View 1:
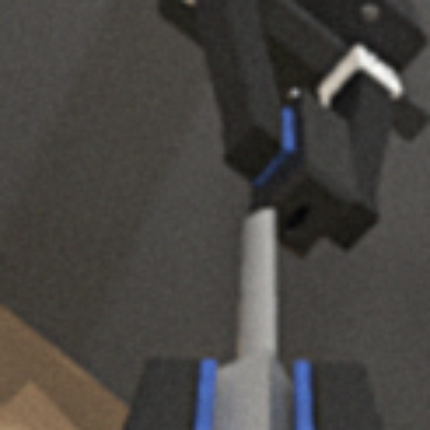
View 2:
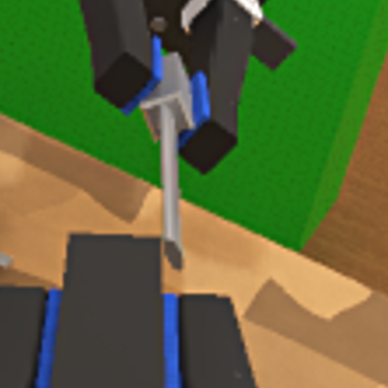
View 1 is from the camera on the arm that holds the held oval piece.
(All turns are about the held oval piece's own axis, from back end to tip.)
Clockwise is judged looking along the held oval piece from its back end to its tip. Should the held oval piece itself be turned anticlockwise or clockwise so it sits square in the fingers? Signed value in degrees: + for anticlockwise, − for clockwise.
-29
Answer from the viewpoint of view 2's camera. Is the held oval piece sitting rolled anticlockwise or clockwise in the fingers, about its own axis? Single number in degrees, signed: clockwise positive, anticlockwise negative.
29
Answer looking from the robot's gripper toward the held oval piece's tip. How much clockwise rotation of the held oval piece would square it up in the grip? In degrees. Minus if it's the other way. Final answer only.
29
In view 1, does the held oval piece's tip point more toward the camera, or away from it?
Away
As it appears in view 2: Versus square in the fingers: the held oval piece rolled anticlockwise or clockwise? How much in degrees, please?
Clockwise, 29°
